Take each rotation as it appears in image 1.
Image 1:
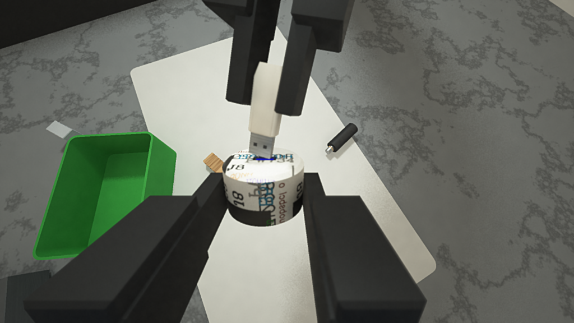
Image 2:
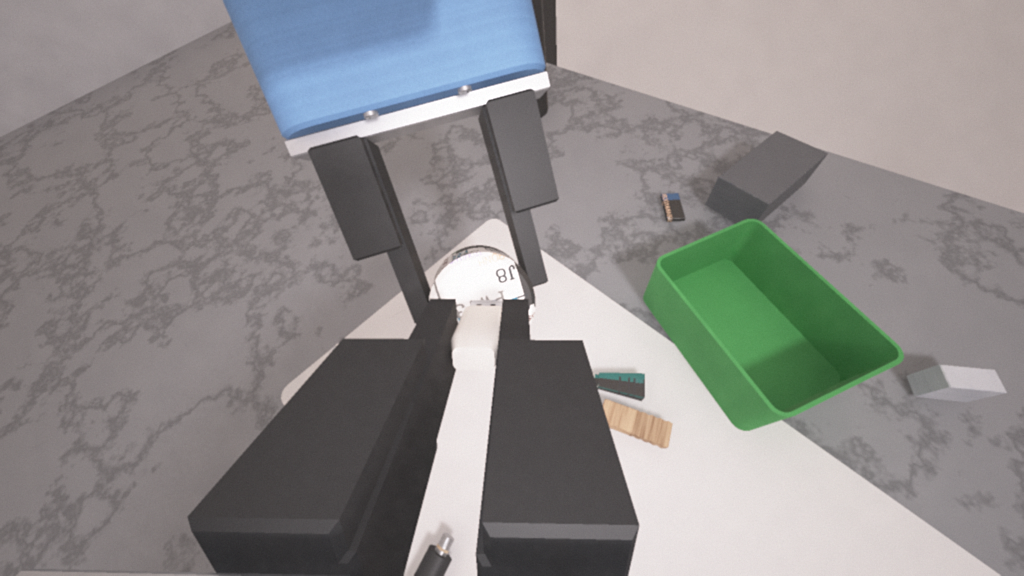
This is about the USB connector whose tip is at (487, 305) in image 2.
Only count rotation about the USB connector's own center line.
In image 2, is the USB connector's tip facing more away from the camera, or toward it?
Away
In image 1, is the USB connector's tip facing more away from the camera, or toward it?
Away
